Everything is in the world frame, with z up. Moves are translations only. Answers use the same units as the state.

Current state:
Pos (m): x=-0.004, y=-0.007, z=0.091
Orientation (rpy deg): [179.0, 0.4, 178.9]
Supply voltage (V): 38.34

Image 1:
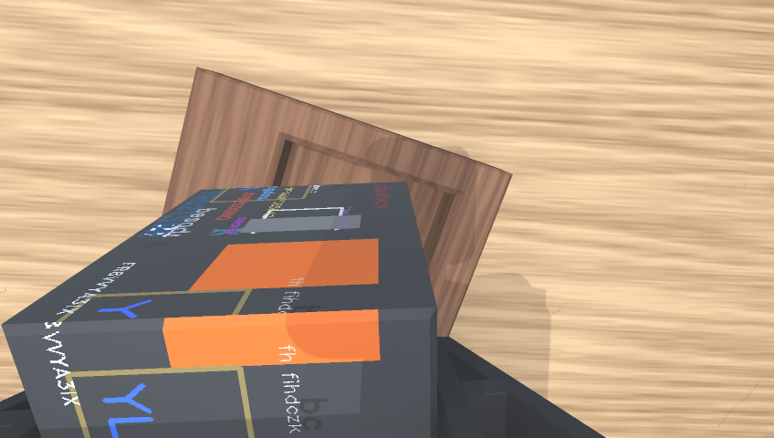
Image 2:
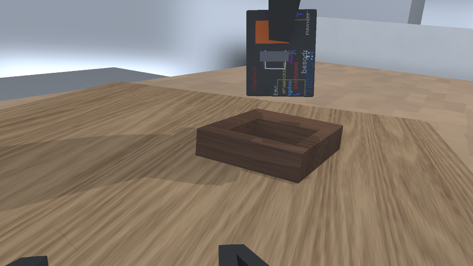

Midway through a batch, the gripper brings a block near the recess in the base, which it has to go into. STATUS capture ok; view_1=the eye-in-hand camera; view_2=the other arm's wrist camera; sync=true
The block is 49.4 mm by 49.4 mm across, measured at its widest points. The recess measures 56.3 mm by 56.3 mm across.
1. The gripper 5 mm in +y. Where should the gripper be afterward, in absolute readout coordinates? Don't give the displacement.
x=-0.004, y=-0.002, z=0.091
